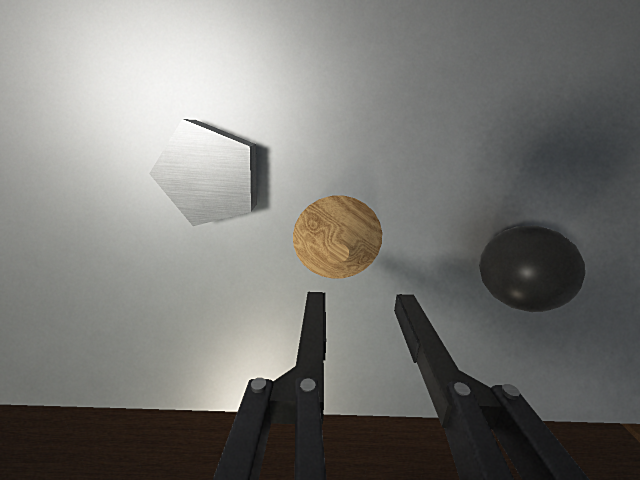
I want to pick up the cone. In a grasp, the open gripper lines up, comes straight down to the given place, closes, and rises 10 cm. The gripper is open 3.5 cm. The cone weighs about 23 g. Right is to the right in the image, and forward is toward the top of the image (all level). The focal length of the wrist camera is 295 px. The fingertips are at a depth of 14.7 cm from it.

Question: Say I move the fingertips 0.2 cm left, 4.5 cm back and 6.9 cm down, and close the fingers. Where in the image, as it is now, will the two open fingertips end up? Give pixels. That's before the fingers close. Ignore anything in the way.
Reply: (321, 300) and (367, 301)

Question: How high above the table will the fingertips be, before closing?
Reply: 1.6 cm

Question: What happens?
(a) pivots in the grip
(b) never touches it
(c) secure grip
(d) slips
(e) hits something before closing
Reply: b
